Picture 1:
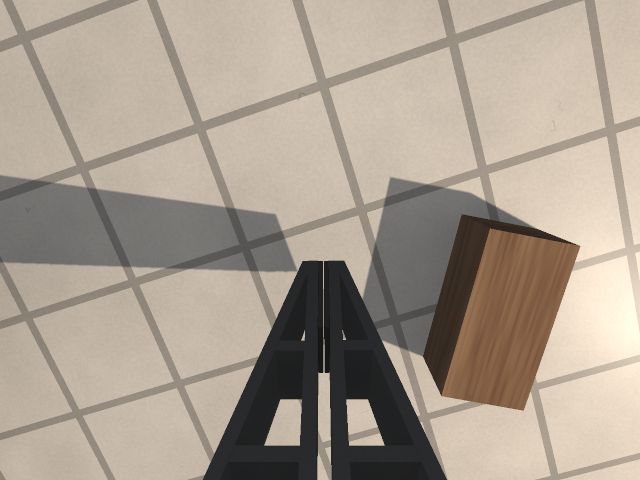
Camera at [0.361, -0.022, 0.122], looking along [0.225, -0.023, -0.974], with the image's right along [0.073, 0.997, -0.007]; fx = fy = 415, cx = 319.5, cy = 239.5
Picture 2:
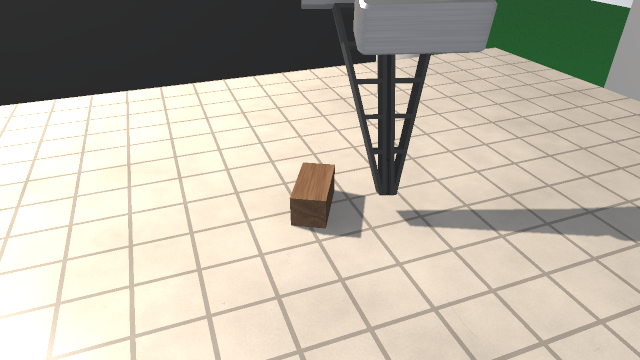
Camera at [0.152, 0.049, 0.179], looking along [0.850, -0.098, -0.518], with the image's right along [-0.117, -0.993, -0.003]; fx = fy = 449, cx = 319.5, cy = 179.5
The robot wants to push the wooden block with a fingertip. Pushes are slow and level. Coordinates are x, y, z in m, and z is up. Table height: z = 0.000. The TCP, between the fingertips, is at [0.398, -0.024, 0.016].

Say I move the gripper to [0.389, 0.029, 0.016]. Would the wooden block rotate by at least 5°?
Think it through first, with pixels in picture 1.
The push goes from [323, 283] to [524, 239].
In picture 1, it goes mostly right.
The center of mass is at [491, 308]. Projected to the push's height, it's at [498, 315].
The push's line passes above the center of mass.
Pushing right, above the center of mass, turns it clockwise.
Answer: Yes

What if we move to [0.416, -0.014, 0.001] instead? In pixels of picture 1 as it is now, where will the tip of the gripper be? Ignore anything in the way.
[358, 319]
